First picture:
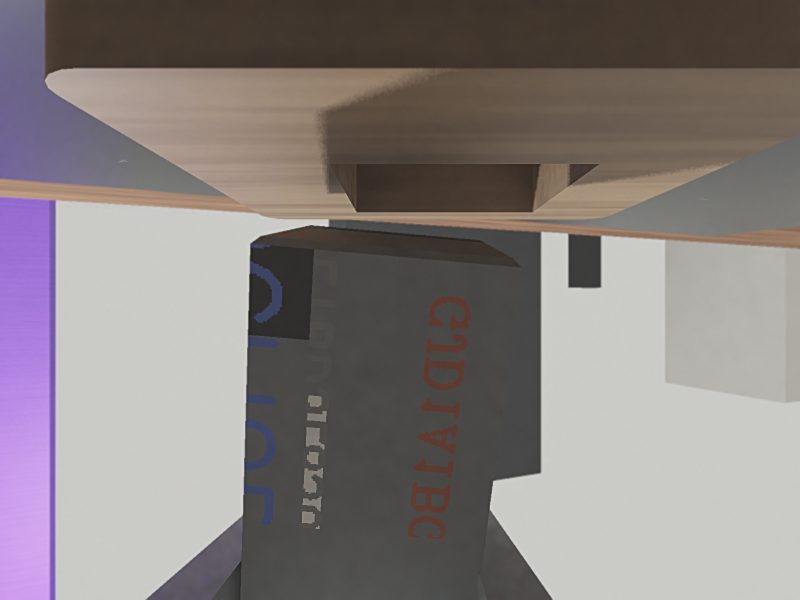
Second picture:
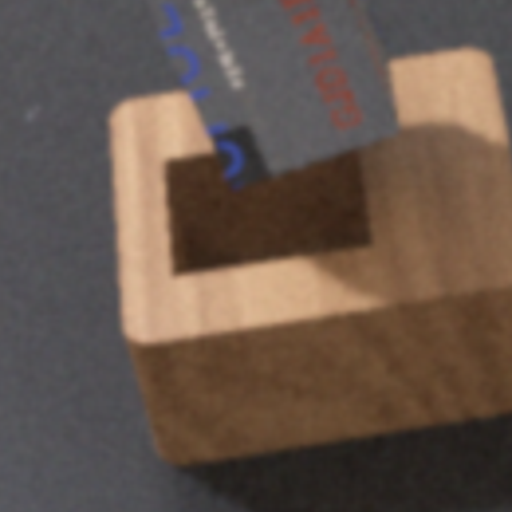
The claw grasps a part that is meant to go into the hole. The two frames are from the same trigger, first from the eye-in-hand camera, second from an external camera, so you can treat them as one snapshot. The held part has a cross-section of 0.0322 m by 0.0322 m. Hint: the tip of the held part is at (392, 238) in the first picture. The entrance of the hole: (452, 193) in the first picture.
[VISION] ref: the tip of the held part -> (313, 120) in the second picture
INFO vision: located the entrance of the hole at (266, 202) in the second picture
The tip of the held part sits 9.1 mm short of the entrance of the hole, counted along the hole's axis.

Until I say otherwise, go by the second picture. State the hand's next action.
Tilt the part's tail end 11° to the right and 6° toward the viewer, pivoting on its leading end. Shift the part 11.5 mm to the left and 9.4 mm toward the viewer. Then slide it straight in.
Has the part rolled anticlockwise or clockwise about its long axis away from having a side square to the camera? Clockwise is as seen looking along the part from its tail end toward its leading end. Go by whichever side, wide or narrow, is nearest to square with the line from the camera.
clockwise
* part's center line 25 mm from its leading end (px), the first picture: (379, 396)
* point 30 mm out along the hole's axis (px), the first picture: (452, 368)
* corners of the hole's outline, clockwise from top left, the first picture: (329, 163), (600, 163), (532, 212), (356, 212)
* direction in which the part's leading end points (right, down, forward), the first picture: [0.09, -0.98, -0.19]
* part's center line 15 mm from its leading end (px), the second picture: (282, 49)
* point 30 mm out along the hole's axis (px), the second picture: (235, 62)
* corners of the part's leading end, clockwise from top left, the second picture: (232, 105), (384, 54), (396, 135), (238, 188)
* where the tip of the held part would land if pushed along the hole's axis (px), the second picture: (321, 161)
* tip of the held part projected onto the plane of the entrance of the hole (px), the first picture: (392, 177)
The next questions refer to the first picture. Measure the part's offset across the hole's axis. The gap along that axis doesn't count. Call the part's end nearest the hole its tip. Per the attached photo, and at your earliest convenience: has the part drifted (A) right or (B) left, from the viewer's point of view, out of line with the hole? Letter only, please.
B
